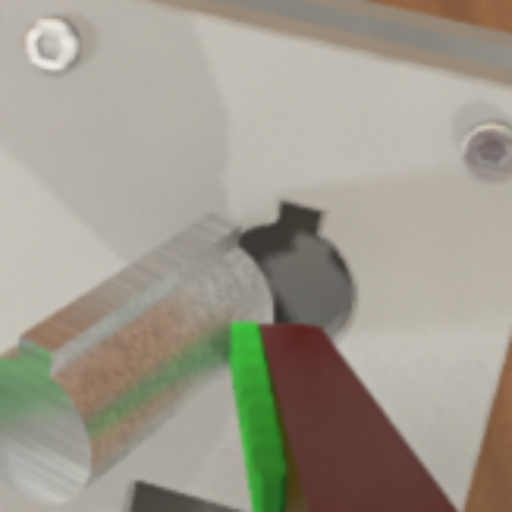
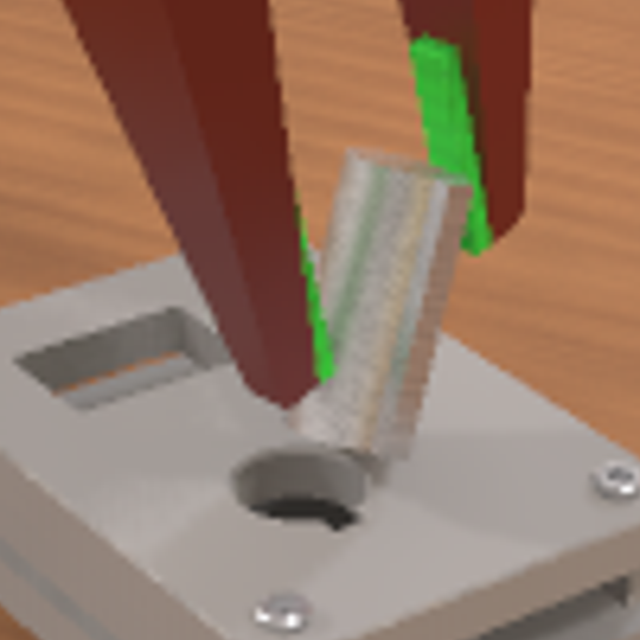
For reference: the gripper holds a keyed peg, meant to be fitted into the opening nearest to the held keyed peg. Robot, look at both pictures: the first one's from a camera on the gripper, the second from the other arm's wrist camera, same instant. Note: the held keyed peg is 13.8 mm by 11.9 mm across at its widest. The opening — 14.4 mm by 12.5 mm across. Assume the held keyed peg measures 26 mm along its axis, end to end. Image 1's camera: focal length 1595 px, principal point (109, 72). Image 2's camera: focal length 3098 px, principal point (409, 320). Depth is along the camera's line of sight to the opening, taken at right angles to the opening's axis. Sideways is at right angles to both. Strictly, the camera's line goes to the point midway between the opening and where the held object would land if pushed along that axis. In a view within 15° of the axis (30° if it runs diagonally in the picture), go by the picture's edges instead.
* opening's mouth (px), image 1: (281, 292)
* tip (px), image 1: (214, 296)
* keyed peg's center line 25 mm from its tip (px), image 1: (36, 425)
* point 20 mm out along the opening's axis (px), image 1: (241, 393)
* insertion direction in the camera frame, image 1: [0.25, -0.26, 0.93]
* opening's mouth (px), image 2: (300, 482)
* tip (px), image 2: (343, 433)
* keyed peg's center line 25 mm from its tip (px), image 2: (404, 175)
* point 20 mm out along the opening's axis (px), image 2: (304, 293)
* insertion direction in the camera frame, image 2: [-0.03, 0.88, 0.48]
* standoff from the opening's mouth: 0.0033 m
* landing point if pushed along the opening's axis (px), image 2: (342, 463)
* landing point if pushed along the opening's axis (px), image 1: (221, 281)
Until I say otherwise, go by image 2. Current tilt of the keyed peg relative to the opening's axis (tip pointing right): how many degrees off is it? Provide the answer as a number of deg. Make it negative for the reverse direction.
-12
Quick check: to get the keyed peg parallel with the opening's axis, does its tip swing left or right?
right
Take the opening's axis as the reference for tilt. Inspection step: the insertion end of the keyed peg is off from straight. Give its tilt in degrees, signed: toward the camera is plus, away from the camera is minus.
18°
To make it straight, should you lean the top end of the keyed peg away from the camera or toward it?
toward
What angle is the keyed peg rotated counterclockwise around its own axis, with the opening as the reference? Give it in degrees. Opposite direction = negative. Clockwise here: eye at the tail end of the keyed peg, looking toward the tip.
1
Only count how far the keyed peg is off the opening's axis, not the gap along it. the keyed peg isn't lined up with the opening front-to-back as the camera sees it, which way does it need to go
forward, toward the camera
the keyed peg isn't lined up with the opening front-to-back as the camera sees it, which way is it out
back, away from the camera
